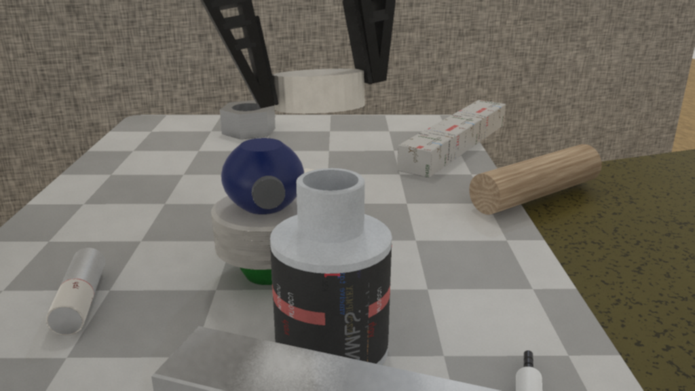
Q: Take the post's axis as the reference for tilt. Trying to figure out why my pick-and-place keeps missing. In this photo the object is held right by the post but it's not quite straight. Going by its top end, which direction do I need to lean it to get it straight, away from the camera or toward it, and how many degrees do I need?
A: Toward the camera, 8°

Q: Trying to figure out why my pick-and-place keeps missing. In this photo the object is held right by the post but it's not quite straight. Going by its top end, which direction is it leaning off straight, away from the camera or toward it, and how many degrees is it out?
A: Away from the camera, 8°

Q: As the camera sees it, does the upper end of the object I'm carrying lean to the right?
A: No

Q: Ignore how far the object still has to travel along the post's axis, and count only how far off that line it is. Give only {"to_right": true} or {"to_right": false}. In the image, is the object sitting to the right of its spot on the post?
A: {"to_right": false}

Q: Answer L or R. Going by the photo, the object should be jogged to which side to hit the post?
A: R

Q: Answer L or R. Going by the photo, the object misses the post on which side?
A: L
